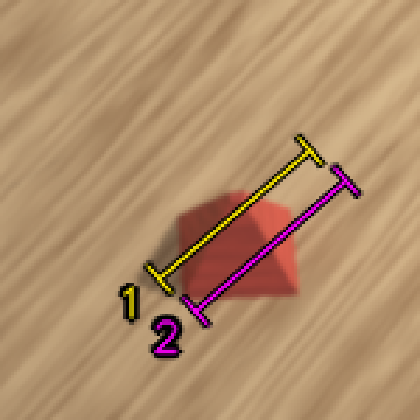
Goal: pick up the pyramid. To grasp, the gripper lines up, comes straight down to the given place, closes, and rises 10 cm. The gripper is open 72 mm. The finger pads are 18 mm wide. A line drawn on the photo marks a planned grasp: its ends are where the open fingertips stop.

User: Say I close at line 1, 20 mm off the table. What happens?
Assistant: It slips out of the fingers as they lift.
